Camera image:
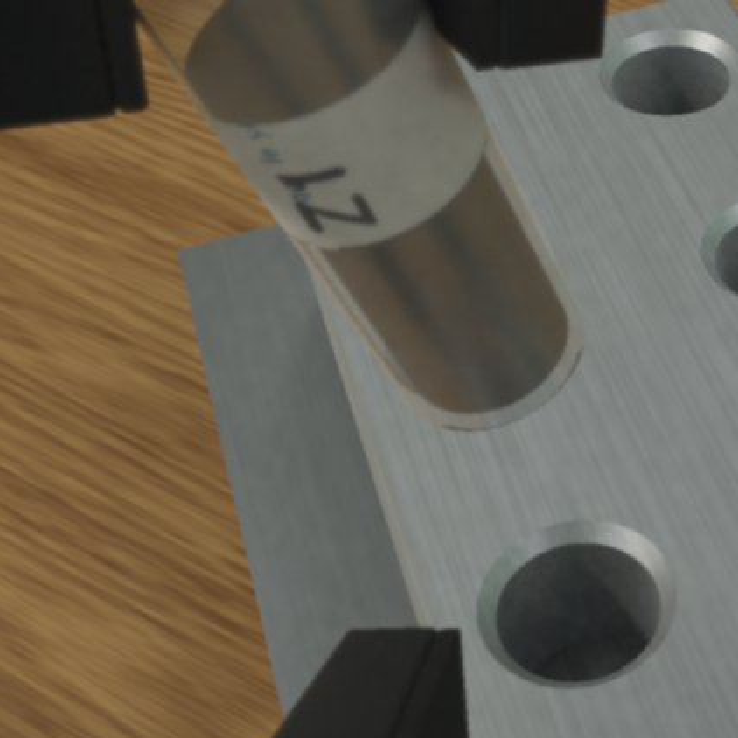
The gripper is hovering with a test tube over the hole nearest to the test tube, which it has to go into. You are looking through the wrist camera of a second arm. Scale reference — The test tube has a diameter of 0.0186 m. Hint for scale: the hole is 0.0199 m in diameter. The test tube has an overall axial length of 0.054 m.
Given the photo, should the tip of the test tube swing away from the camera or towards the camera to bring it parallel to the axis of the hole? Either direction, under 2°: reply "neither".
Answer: towards

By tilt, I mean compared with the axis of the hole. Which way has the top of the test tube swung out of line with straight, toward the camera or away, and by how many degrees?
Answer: Toward the camera, 3.0°

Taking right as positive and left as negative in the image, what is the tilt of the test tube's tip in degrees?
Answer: 12.9°

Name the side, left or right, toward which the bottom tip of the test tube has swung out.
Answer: right

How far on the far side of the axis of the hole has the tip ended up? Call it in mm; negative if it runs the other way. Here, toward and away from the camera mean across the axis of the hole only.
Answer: -1

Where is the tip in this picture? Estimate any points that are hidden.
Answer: [495, 355]

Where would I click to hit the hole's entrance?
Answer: [576, 600]

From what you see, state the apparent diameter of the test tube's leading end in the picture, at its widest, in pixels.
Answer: 176

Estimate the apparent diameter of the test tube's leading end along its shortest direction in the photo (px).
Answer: 128

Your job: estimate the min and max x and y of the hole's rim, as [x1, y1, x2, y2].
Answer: [493, 533, 660, 673]

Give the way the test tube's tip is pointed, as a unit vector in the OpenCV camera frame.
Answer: [0.23, 0.57, 0.79]

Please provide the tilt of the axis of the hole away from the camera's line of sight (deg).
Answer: 34.4

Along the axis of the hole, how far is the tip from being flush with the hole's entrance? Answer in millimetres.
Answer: 45 mm

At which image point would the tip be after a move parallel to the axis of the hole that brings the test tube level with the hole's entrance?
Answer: [548, 613]
